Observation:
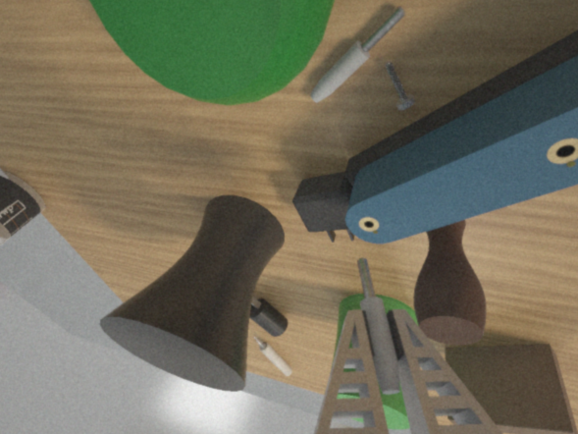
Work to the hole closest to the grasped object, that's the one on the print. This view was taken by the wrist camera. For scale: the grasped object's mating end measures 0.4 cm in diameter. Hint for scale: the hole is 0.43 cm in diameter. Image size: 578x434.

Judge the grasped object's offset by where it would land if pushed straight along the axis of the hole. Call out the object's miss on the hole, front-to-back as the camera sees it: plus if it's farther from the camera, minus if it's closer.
+1.2 mm
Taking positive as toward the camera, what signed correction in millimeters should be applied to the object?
+1.2 mm
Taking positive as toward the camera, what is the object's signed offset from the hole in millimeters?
-1.2 mm
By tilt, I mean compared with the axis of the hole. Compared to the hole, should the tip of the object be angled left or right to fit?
Right.
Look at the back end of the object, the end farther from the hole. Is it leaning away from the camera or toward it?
Away
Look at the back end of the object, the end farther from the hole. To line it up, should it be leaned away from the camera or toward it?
Toward it
